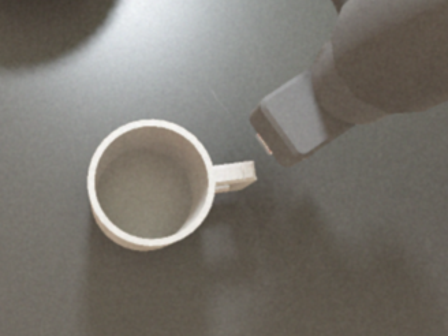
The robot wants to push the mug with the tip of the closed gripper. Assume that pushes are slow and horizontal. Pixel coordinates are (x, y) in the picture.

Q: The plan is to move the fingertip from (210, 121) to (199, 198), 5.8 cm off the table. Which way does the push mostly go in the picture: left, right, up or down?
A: down

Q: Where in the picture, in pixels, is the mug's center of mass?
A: (155, 190)

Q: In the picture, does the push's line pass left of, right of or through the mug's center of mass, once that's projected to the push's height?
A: Right of it

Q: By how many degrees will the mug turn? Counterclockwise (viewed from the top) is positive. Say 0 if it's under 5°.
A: -30
